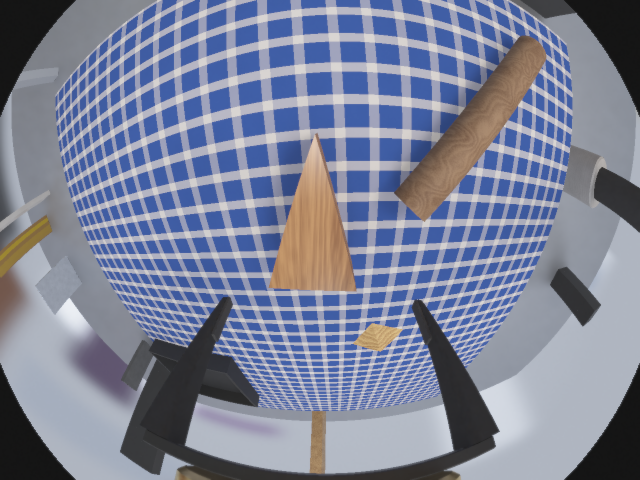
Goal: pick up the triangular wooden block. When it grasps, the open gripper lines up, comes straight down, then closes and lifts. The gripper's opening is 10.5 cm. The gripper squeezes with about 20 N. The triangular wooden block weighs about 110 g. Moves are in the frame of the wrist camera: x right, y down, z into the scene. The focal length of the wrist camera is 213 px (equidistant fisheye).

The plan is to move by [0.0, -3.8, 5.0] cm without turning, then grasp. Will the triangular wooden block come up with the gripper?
Yes.

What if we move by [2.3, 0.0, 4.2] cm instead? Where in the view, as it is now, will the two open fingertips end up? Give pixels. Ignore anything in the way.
[282, 287] and [417, 286]

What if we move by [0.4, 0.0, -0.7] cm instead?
[234, 304] and [423, 305]

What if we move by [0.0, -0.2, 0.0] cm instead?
[231, 297] and [413, 300]

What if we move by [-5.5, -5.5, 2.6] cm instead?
[182, 214] and [317, 212]

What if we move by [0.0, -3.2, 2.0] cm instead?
[241, 244] and [402, 246]

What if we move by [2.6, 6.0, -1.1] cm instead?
[278, 397] and [440, 386]

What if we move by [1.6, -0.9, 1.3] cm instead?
[263, 283] and [427, 283]
